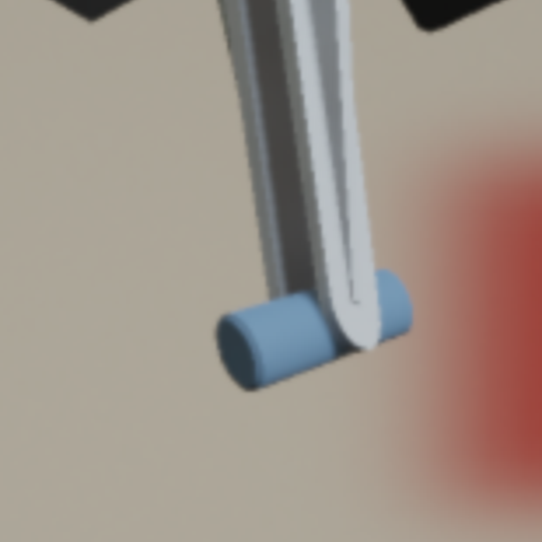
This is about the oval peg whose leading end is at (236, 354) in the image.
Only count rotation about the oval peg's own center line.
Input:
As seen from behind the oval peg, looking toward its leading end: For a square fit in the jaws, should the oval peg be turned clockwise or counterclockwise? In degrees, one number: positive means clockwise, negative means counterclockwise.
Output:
-4
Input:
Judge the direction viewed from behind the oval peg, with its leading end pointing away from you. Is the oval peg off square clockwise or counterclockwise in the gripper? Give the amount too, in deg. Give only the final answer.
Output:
4° clockwise
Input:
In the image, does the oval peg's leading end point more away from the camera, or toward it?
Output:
Toward
